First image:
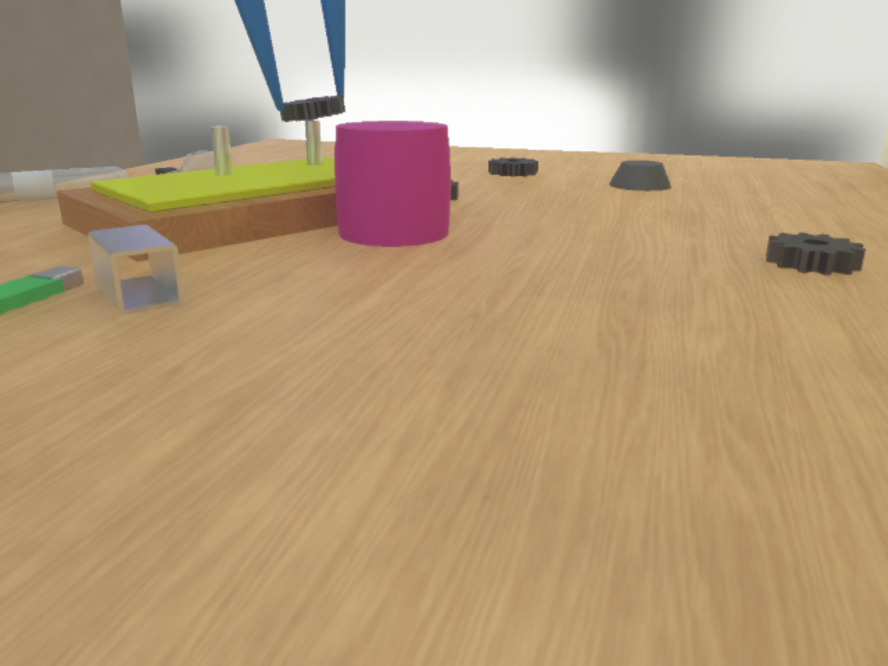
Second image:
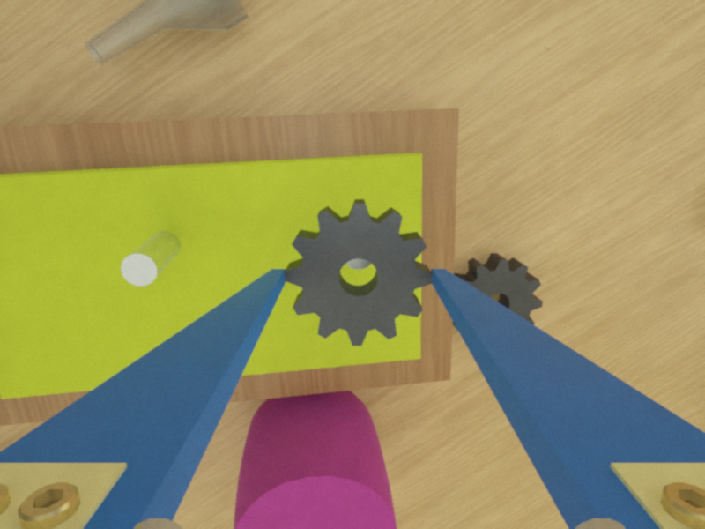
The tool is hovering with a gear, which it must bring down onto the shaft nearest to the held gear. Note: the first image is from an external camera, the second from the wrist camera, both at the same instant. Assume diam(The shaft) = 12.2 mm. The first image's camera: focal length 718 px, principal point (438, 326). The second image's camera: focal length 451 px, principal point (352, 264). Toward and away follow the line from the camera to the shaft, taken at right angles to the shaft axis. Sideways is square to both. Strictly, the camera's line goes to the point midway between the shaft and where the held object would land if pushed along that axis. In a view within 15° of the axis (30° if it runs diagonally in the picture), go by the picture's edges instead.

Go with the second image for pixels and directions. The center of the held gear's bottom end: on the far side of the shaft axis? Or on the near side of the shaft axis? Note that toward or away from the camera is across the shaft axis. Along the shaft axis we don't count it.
far side
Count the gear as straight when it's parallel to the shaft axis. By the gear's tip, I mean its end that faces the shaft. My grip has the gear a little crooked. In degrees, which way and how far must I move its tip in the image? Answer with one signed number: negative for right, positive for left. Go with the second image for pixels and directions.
5°
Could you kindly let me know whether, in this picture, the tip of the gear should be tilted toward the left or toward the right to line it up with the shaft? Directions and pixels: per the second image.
The tip should be tilted toward the left.
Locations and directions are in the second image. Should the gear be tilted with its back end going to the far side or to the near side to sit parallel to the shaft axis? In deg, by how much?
far side, 5 degrees
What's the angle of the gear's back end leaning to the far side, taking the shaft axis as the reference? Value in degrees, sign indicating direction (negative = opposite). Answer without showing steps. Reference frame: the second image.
-5
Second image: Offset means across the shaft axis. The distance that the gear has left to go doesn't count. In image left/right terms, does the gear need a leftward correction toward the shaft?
No
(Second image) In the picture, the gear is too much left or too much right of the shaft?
Too much left
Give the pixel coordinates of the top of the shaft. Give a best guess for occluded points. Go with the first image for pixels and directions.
(312, 120)
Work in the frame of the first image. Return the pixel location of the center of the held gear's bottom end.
(314, 116)
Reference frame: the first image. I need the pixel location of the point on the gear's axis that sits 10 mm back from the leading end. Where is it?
(311, 103)
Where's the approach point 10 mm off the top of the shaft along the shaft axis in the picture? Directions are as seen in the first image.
(311, 107)
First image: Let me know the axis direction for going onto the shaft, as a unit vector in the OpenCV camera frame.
[0.00, 0.94, 0.35]
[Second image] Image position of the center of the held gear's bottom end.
(358, 268)
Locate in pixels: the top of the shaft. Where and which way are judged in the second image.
(359, 254)
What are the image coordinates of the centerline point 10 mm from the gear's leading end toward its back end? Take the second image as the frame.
(358, 275)
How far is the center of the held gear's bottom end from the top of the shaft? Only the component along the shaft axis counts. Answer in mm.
3.3 mm
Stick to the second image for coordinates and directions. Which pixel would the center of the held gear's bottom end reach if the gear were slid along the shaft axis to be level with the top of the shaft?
(356, 265)
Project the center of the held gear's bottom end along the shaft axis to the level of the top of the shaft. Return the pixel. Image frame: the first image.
(314, 120)
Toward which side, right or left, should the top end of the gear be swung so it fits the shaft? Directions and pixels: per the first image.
right
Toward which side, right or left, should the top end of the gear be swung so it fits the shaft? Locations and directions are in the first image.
right
